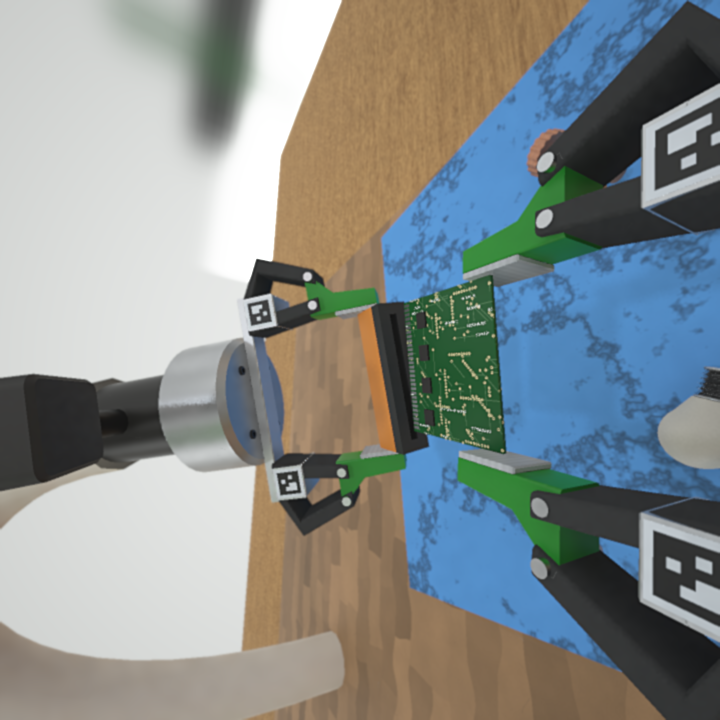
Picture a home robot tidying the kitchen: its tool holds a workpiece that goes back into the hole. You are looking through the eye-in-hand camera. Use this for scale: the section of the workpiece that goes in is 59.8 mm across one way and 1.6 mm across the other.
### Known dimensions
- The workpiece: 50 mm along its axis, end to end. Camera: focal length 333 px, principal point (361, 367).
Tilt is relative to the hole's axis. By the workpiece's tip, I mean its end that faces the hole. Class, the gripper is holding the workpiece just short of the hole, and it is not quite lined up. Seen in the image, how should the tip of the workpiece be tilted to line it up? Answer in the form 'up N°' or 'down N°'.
down 4°

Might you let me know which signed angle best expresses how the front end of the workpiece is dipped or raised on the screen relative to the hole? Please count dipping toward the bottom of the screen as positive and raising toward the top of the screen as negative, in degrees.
-4°

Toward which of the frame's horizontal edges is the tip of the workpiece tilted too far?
Toward the top edge

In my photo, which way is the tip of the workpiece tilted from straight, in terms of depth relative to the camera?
Toward the camera

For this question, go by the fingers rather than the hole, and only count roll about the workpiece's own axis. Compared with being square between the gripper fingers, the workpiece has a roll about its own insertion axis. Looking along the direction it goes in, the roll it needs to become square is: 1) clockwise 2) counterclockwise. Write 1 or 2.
1

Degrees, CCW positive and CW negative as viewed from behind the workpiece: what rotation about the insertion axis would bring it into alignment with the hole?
3°

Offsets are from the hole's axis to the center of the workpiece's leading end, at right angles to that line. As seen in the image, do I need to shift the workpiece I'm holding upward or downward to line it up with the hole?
downward

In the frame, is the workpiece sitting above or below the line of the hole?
Above
